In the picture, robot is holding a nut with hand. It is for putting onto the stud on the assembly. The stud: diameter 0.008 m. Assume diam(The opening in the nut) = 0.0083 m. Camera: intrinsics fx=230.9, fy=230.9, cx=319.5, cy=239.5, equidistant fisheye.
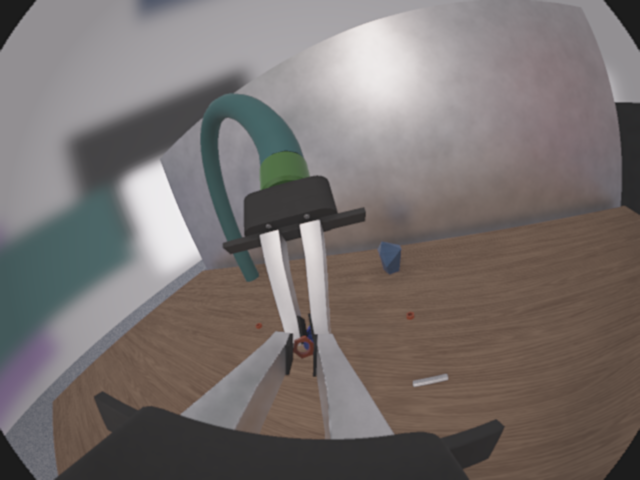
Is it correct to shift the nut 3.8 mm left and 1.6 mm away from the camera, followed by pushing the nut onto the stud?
No. That move goes the wrong way. Tilt the nut's tail end 9° left and 13° away from the camera, pivoting on its leading end. Shift the nut 3.8 mm right and 1.6 mm away from the camera. Then push it straight on.
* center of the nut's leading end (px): (302, 346)
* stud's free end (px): (309, 345)
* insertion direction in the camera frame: [0.05, 0.11, 0.99]
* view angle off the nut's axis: 11°
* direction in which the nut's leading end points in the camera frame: [-0.16, 0.28, 0.95]
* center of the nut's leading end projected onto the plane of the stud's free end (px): (304, 342)
